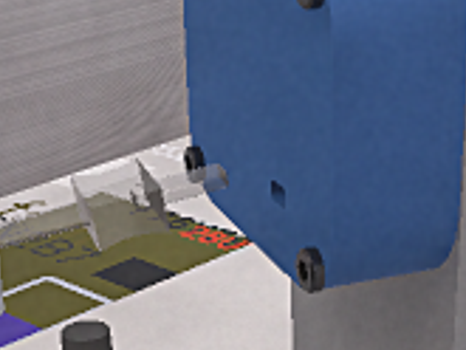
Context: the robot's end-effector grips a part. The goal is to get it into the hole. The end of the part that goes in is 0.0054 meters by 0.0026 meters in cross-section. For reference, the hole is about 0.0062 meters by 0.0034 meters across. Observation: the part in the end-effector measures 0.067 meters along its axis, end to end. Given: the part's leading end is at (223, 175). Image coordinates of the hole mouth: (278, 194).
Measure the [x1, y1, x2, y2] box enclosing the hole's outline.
[270, 179, 285, 208]
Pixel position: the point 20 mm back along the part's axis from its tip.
(97, 209)
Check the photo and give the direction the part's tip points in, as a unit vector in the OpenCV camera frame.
[0.95, -0.28, 0.16]
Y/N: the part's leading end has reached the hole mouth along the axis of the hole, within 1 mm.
no
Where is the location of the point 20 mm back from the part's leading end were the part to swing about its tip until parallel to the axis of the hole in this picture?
(95, 194)
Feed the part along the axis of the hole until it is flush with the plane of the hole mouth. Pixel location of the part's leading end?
(270, 168)
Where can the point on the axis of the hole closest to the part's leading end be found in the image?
(230, 201)
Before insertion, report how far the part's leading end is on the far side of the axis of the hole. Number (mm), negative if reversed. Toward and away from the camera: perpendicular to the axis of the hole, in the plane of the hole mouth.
2
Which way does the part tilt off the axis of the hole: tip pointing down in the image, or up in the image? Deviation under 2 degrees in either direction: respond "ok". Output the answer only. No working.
up
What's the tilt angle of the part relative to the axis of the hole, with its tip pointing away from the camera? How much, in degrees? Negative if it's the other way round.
-5
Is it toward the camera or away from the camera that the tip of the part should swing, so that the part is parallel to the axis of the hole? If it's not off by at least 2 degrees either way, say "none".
away
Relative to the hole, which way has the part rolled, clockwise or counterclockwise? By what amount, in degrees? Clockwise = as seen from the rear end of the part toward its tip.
Unclear from this view: probably between 4 degrees clockwise and 33 degrees counterclockwise. A closer look or another angle would help.
